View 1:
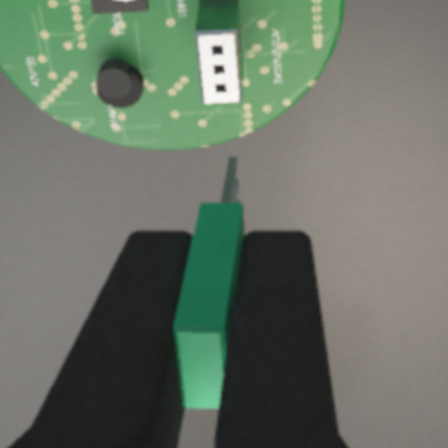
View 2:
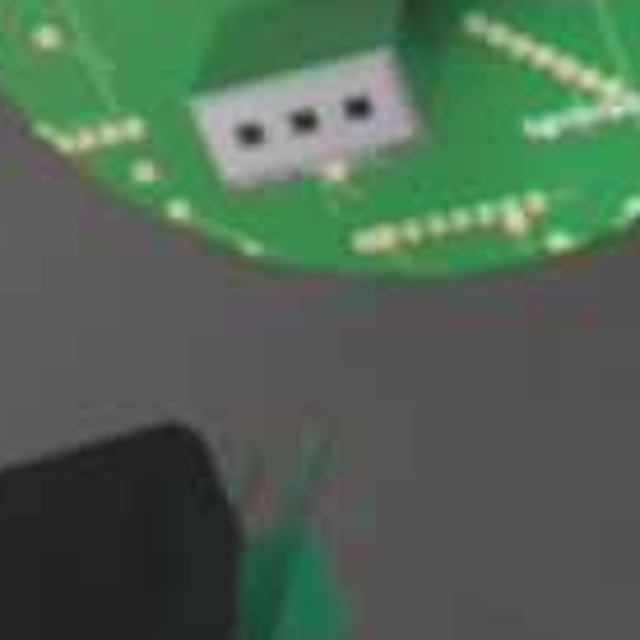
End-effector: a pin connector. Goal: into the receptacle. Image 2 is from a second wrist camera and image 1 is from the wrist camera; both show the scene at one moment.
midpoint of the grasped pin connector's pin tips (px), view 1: (234, 181)
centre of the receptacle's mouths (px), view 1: (219, 69)
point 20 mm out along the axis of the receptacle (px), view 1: (209, 189)
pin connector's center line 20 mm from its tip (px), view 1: (203, 367)
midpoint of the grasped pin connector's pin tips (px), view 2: (250, 456)
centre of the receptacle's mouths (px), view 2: (304, 123)
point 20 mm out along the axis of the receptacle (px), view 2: (218, 418)
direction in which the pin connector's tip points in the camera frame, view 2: [0.15, -0.34, 0.93]
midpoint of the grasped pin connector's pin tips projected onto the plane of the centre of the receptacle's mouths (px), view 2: (327, 165)
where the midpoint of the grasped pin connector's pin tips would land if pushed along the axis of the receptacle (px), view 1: (239, 66)
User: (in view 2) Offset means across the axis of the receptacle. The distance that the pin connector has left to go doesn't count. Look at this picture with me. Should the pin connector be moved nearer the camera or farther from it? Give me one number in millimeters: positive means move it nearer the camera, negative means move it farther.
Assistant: +2 mm
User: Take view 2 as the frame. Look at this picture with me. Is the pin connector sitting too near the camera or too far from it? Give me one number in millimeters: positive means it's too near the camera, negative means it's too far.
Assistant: -2 mm
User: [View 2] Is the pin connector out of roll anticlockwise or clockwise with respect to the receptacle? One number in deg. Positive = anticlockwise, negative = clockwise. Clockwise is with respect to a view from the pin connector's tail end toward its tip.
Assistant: -1
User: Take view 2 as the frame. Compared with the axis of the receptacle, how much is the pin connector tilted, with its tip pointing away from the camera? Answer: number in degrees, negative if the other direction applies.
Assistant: 4
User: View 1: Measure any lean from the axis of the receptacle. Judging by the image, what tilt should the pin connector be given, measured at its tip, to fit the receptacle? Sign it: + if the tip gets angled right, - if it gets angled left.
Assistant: -5°
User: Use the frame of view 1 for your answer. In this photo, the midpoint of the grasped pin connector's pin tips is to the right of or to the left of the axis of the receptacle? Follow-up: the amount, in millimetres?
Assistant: right, 2 mm
